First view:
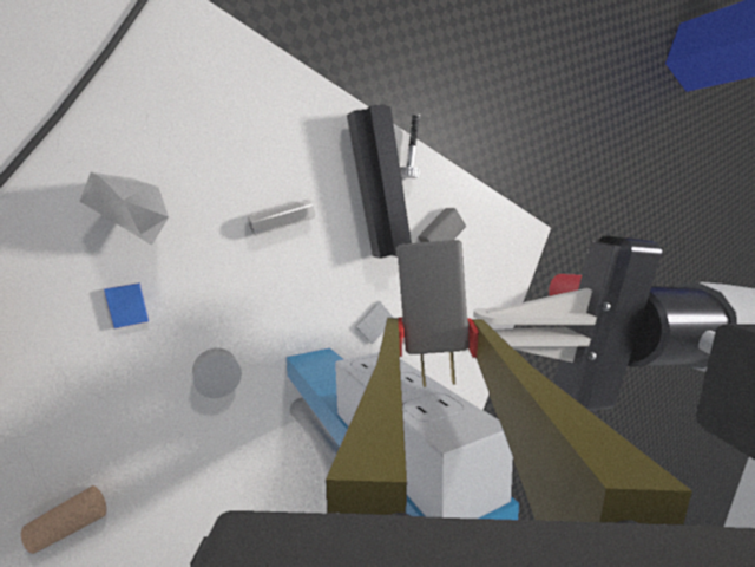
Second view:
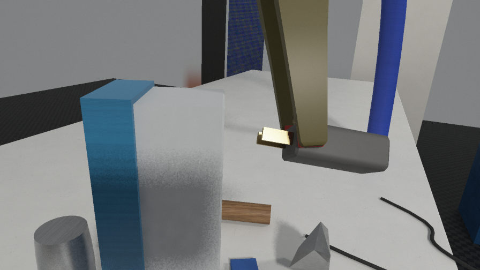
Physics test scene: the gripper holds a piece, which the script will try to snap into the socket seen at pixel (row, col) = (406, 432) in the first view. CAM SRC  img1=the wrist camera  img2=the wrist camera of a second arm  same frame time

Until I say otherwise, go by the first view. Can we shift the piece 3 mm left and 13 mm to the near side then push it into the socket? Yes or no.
No. That move goes the wrong way. Swing the piece's back end 4° right and 7° to the near side, pivoting on its tip. Twist it 30° counterclockwise, as seen from its back end. Shift the piece 3 mm left and 13 mm to the far side. Then slide it straight in.
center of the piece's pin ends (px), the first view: [438, 384]
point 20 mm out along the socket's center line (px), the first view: [432, 367]
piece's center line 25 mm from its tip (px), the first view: [434, 327]
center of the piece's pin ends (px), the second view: [259, 135]
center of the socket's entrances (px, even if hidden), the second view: [222, 162]
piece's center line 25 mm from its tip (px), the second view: [307, 144]
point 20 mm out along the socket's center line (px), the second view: [263, 163]
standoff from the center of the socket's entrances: 18 mm
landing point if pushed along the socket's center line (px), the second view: [223, 134]
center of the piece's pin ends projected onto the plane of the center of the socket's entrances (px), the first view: [438, 421]

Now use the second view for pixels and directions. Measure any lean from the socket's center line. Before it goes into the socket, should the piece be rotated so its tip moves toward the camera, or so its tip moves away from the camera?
It should be rotated so its tip moves away from the camera.

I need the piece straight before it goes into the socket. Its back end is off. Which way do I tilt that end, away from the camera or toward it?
Toward the camera.
